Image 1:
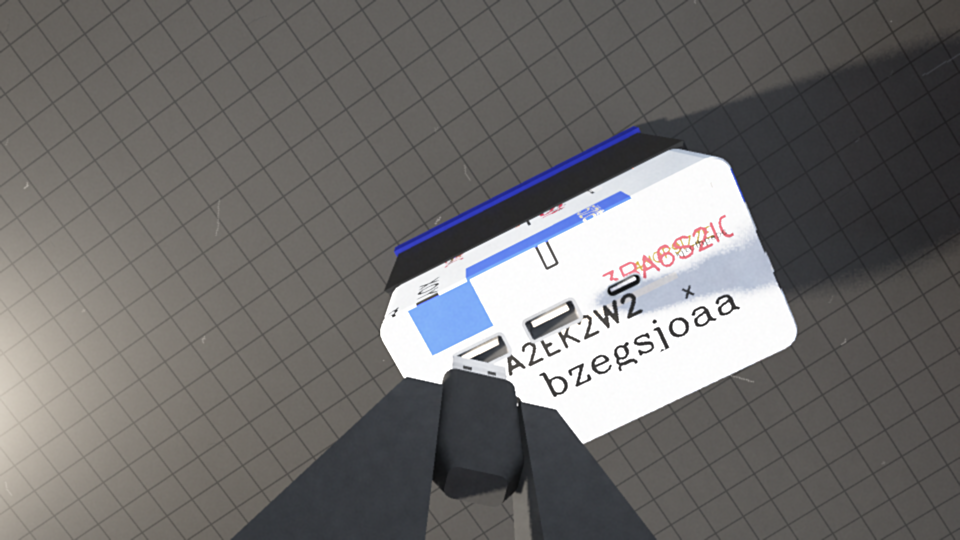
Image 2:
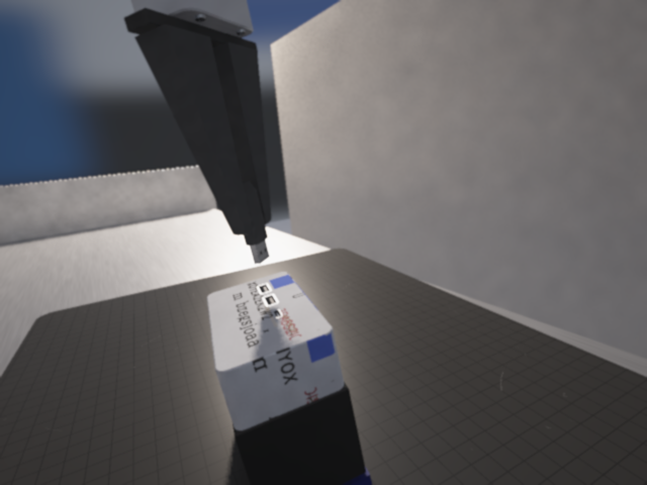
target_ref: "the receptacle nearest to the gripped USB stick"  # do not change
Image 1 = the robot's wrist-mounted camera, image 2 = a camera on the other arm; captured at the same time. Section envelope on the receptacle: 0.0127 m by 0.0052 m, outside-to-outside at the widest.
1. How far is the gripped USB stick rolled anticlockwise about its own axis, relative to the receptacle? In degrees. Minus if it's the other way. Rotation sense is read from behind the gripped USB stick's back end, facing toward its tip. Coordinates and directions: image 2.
-40
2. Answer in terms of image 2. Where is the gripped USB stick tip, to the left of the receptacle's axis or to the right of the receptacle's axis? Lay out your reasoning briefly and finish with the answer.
Tip at (262, 260), receptacle at (264, 288)
Gap along the axis ≈ 17.3 mm
Pushed straight in, it lands at (269, 286)
Its miss has a component of 5.3 px to the right
Scale that way ≈ 1.68 px/mm
Offset = 5.3 / 1.68 = 3.2 mm
=> Right
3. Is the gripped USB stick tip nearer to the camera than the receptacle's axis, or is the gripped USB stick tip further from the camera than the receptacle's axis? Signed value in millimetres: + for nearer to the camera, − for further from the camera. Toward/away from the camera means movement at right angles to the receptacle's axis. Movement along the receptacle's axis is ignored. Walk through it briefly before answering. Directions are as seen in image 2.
Image 2: tip at (262, 260), receptacle at (264, 288)
Image 1: tip at (477, 369), receptacle at (481, 354)
Let g be the gap along the axis, d the offset away from image 2's camera, and s the offset to the right in image 2
s ≈ 3.2 mm
In image 2 it looks 16.2 mm out along the axis: 0.93 g + 0.37 d = 16.2
In image 1 it looks -1.3 mm across the axis (right is positive): -0.96 d - 0.28 s = -1.3
Solving: g = 17.3 mm, d = 0.4 mm
=> -0.4
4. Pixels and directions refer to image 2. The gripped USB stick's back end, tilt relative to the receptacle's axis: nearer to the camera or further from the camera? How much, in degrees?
2° further
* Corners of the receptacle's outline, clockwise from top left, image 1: (453, 357), (500, 334), (509, 352), (463, 374)
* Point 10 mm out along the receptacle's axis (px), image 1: (483, 369)
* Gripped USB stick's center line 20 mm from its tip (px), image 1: (476, 409)
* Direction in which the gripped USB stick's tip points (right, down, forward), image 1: [0.00, -0.25, 0.97]
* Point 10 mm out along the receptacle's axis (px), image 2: (260, 273)
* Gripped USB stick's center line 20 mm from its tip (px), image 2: (253, 228)
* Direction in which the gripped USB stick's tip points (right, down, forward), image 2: [0.20, 0.95, 0.26]
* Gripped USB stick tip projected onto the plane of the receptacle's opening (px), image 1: (475, 343)
